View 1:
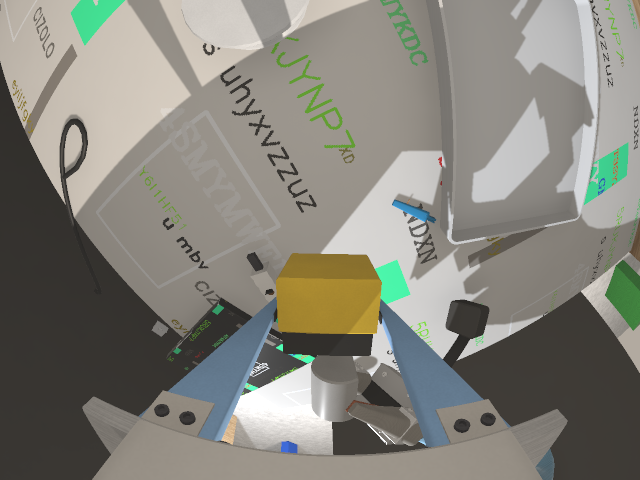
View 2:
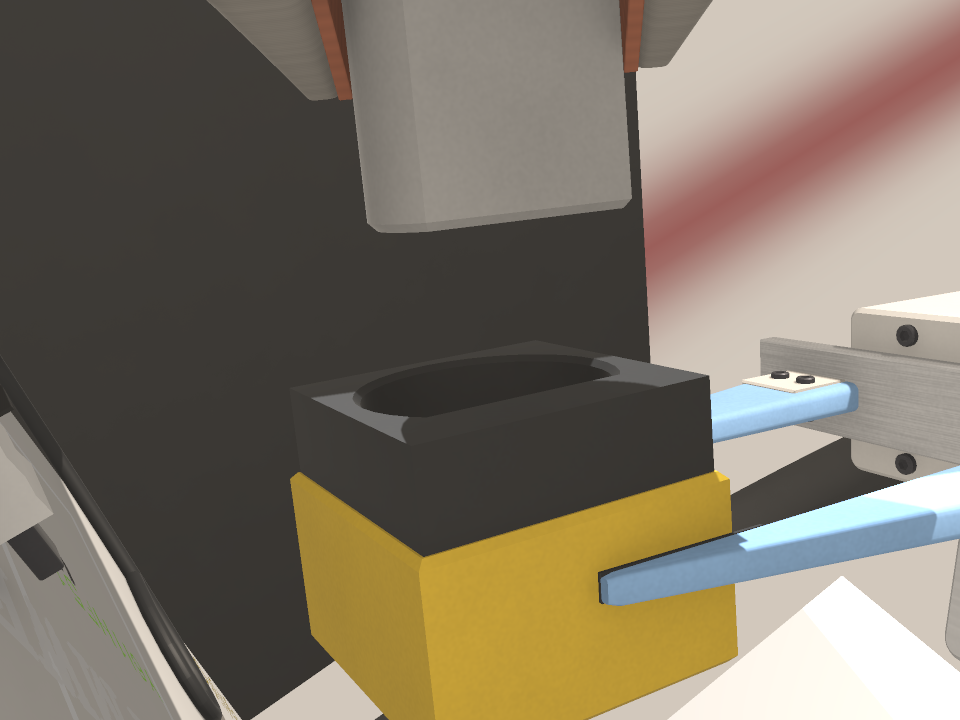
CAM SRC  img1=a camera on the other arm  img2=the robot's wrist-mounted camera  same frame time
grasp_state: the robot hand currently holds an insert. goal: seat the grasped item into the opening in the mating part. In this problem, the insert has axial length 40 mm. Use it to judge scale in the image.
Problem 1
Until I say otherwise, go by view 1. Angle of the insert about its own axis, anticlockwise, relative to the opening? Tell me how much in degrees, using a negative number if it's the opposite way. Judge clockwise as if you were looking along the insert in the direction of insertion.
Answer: -5
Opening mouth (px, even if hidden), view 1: [327, 333]
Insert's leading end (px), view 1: [339, 364]
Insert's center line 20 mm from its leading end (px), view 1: [337, 386]
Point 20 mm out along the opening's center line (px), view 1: [326, 358]
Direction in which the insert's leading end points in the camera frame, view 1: [0.01, -0.98, -0.19]
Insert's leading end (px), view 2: [499, 218]
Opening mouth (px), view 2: [486, 382]
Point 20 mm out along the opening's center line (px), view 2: [473, 251]
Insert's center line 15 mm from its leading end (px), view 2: [490, 109]
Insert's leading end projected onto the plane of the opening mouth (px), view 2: [515, 389]
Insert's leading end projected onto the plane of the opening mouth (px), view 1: [341, 333]
